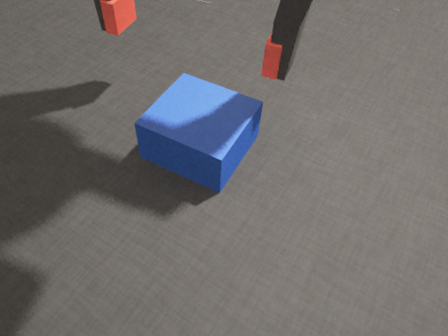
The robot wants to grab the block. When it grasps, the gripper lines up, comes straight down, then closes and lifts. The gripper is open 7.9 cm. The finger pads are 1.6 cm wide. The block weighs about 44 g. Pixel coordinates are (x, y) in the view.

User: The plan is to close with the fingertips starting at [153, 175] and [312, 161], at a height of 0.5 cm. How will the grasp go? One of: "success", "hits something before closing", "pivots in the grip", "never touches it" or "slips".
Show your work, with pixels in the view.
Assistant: Way in: clear.
The fingers overlap it by 1.9 cm from their tips.
They meet a corner or a slope.
That's too steep for friction to hold.
Answer: slips
